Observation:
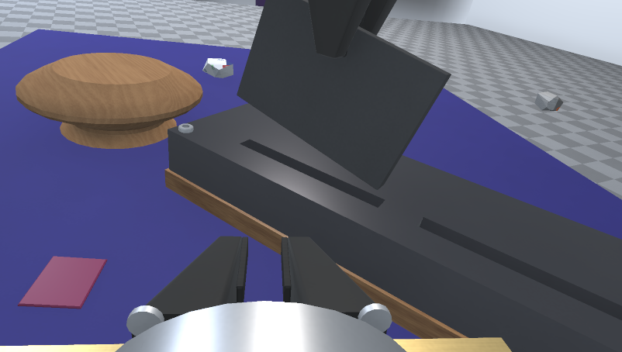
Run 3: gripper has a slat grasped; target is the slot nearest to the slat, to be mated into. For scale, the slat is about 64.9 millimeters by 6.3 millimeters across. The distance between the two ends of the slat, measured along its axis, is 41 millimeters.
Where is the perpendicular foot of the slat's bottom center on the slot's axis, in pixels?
[313, 132]
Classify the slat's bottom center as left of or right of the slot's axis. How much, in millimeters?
left, 2.4 mm
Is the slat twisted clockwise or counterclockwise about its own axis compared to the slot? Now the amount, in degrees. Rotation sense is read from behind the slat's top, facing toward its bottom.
0 degrees
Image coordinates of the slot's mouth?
[306, 169]
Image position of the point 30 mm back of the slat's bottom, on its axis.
[339, 60]
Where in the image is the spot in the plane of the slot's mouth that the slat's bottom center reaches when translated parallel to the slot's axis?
[299, 175]
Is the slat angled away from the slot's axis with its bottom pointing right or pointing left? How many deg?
left, 13 degrees
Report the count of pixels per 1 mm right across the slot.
2.5
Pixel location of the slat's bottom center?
[305, 137]
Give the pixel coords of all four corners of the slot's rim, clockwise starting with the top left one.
[239, 143], [249, 139], [385, 199], [378, 207]
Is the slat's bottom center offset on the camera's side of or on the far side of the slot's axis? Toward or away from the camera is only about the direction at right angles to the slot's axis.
camera's side
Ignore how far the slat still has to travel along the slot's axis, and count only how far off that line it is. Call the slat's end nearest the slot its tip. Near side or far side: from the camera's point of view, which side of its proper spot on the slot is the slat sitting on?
Near side
